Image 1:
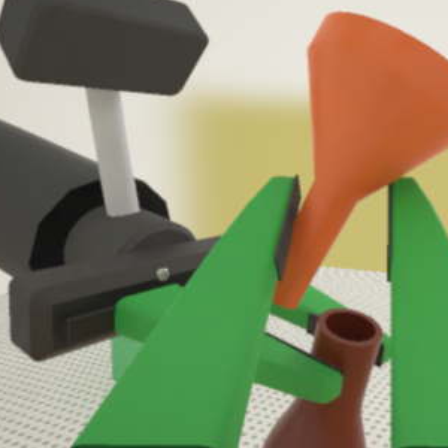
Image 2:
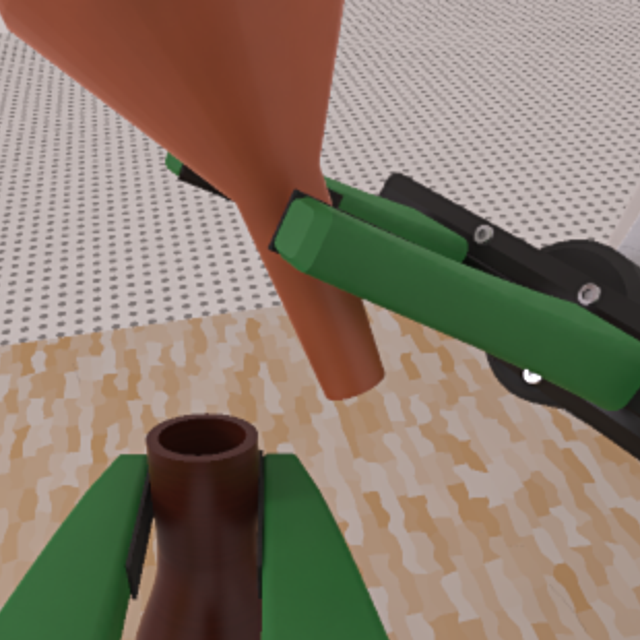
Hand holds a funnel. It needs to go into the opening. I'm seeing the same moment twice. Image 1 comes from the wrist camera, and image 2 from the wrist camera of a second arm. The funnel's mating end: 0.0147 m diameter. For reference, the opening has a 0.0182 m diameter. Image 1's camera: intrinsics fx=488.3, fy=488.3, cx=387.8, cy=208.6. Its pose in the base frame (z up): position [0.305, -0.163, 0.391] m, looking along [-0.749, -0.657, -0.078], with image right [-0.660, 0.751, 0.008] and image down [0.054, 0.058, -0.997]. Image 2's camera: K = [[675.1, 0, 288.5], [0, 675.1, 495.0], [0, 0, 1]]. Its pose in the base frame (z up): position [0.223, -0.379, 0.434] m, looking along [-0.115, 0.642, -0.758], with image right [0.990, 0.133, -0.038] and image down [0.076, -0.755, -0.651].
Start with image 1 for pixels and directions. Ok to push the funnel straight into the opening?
Not yet. Swing the funnel's rear end 14.2° to the left and 18.4° nearer to the camera, pivoting on its leading end. Shift the funnel 24.6 mm to the right and 19.1 mm further from the camera. Then guide it straight in.
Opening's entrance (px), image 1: (350, 326)
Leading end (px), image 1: (278, 299)
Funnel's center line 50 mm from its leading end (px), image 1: (356, 152)
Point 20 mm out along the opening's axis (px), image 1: (364, 275)
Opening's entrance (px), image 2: (202, 435)
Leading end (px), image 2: (354, 384)
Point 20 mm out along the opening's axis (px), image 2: (196, 340)
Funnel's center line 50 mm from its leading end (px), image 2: (241, 92)
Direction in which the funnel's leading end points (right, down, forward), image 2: [0.38, 0.81, 0.45]
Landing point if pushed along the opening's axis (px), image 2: (350, 456)
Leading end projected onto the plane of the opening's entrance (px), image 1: (268, 341)

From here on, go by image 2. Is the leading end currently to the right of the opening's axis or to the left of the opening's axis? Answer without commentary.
Right

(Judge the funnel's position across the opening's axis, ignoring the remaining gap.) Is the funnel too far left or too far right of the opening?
right

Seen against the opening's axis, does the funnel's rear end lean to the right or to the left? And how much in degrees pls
Left, 23.1°

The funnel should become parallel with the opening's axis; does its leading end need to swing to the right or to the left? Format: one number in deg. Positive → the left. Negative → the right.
23.1
